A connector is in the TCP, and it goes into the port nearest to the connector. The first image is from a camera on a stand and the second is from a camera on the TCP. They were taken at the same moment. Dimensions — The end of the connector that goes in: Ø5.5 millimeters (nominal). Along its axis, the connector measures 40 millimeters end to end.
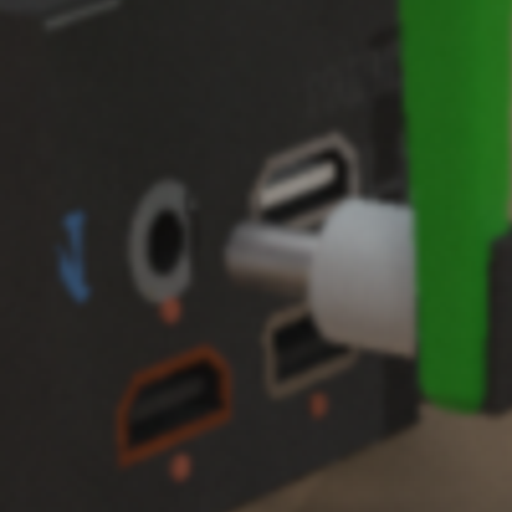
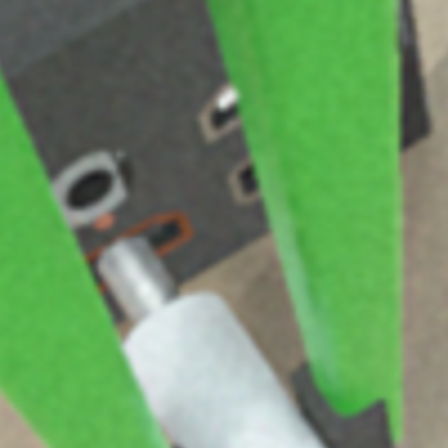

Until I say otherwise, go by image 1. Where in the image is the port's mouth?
(164, 242)
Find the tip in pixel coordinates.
(237, 252)
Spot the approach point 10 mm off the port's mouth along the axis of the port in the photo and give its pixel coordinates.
(265, 254)
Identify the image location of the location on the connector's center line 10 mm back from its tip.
(338, 269)
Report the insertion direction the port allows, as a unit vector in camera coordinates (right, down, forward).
[-0.87, -0.16, 0.47]
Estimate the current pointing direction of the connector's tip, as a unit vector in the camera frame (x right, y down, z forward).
[-0.86, -0.20, 0.47]
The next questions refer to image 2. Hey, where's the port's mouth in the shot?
(89, 189)
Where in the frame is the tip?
(119, 251)
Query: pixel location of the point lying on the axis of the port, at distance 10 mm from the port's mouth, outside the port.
(139, 259)
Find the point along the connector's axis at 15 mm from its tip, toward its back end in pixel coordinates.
(194, 365)
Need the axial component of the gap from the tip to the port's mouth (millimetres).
8.1 mm
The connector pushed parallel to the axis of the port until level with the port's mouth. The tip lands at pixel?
(79, 194)
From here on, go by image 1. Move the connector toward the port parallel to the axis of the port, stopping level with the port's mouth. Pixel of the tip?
(156, 242)
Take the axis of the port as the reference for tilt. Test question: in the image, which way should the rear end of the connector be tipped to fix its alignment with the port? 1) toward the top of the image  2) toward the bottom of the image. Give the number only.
1
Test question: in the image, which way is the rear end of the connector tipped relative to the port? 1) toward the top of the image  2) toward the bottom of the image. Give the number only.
2
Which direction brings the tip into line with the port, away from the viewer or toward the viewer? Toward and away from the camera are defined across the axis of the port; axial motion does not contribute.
Away
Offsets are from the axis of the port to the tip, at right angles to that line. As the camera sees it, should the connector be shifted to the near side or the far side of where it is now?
the far side
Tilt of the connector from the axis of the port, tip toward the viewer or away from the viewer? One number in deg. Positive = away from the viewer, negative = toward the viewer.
0
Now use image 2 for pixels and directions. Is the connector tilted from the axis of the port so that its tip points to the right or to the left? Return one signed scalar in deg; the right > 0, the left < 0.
1
